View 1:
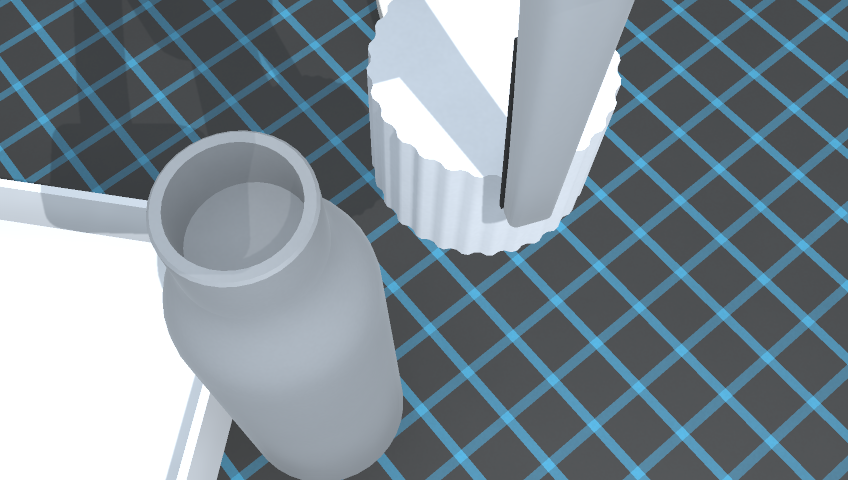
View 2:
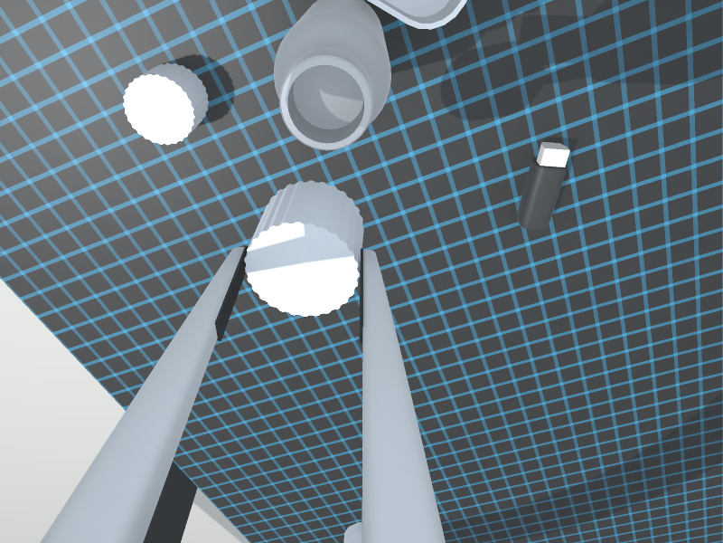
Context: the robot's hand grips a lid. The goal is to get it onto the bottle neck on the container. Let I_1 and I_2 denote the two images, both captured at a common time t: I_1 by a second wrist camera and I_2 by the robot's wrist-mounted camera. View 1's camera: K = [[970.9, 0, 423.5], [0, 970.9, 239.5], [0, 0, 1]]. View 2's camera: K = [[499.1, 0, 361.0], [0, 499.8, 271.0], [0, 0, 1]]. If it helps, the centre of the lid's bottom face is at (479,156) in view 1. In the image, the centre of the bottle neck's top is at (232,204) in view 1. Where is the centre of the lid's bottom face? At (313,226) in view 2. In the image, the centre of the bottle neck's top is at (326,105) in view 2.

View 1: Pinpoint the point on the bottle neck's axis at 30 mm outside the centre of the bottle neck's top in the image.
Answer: (188,110)

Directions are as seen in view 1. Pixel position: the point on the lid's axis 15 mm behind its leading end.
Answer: (486,111)

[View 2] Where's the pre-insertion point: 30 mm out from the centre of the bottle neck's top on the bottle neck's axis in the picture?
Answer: (319,135)

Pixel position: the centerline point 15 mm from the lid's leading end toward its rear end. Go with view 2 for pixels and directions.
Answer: (307,249)

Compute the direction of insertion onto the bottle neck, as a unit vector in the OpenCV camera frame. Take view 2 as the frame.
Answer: [0.00, -0.54, 0.84]

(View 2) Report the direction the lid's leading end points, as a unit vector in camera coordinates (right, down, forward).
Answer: [0.06, -0.58, 0.82]

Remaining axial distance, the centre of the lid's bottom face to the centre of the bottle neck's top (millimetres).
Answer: 2.6 mm

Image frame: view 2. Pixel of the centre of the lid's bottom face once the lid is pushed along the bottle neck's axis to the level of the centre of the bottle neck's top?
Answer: (314,223)

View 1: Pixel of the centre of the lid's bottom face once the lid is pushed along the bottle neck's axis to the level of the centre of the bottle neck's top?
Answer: (478,163)

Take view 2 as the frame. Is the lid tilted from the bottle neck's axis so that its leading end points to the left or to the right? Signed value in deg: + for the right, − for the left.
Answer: +2

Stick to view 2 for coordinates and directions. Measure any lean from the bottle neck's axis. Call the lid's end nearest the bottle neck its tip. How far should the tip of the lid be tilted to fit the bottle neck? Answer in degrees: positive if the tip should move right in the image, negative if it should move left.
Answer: -2°

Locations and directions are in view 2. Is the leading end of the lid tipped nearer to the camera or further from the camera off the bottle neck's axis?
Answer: Nearer

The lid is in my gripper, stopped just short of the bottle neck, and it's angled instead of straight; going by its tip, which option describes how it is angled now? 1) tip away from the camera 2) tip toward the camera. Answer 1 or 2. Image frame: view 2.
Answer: 2

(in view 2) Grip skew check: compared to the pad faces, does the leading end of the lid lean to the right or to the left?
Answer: Right

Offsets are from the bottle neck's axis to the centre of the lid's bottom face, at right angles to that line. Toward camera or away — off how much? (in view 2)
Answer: 42.8 mm away from the camera.

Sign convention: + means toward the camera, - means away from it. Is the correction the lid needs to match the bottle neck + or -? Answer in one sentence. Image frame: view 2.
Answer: The correction is +.

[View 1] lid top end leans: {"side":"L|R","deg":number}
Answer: {"side":"R","deg":3}

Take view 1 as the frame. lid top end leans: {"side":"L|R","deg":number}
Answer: {"side":"R","deg":3}
